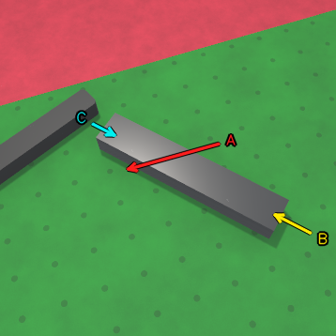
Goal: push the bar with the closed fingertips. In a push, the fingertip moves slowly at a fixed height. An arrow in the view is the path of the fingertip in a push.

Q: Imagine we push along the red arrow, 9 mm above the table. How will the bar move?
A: It slides, and turns counterclockwise by about 25° (seen from above).

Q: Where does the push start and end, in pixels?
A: From (218, 143) to (128, 169)
